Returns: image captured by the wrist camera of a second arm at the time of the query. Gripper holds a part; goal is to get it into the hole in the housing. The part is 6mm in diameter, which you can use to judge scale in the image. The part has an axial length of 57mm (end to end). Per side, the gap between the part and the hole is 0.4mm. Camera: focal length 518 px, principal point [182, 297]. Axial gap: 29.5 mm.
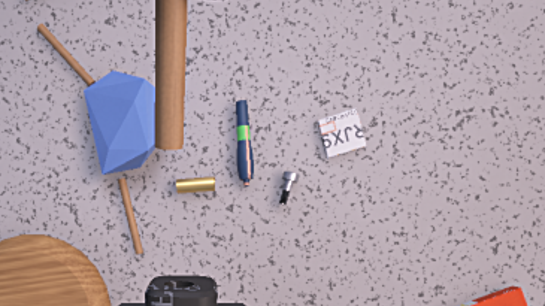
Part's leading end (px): [168, 146]
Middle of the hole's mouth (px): [179, 284]
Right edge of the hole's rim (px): [194, 284]
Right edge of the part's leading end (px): [183, 147]
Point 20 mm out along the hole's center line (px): [179, 192]
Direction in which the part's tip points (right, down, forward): [-0.03, 0.88, 0.47]
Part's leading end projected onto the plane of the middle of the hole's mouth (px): [169, 284]
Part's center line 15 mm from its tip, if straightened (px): [168, 70]
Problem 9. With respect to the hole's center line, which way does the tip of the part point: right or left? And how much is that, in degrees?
1 deg left
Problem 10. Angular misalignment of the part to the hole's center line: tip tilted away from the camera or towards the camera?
Away
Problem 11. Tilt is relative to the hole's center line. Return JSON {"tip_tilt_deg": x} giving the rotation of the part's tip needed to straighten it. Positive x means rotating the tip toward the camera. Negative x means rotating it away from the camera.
{"tip_tilt_deg": 14}
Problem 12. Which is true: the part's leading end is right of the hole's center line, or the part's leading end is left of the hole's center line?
Left
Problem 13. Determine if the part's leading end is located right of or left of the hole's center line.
Left
